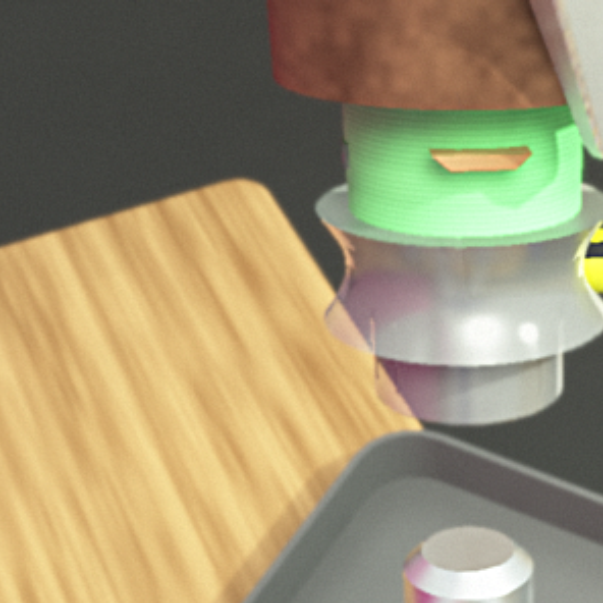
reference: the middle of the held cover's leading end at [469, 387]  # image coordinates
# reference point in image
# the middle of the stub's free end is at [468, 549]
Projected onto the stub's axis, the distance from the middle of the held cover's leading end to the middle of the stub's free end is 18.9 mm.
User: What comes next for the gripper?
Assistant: It's lined up and straight, so guide it straight on.

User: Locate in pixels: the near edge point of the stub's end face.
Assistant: [468, 572]

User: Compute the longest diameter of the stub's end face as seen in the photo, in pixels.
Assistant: 93

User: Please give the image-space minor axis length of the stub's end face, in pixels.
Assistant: 46

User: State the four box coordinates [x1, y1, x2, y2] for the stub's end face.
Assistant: [421, 526, 514, 572]

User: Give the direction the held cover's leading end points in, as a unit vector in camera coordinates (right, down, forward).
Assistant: [-0.02, 0.89, 0.46]

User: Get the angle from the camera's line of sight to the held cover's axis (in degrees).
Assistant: 67

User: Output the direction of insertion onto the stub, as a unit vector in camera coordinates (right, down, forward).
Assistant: [-0.03, 0.89, 0.46]

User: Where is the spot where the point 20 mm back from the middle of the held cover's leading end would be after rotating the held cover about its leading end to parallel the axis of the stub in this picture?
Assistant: [467, 192]

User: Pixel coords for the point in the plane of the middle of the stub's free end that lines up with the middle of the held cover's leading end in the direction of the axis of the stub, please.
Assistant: [470, 548]
